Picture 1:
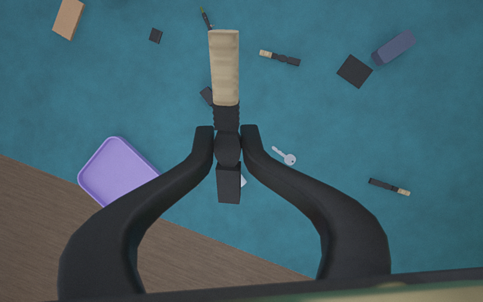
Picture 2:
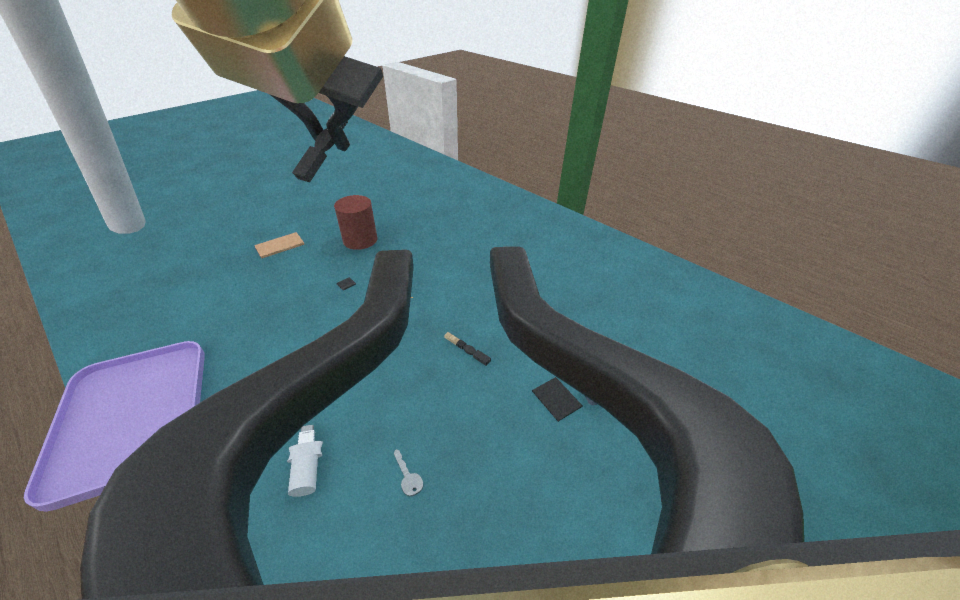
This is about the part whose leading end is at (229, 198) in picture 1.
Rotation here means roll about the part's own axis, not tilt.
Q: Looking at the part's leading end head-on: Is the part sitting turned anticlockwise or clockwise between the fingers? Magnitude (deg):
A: 10° anticlockwise
